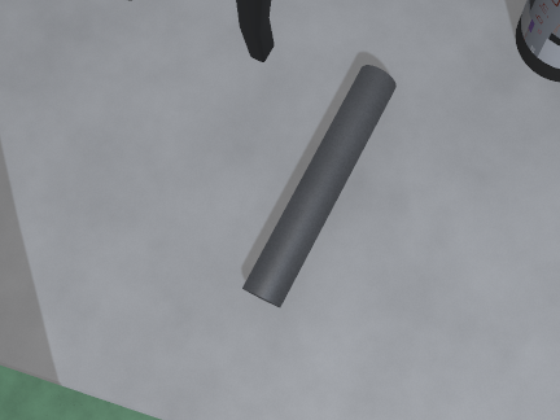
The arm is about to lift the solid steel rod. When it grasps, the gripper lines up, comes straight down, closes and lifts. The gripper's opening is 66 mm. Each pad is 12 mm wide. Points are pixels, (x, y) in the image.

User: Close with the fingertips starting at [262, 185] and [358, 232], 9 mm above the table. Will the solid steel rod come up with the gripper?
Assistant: Yes.
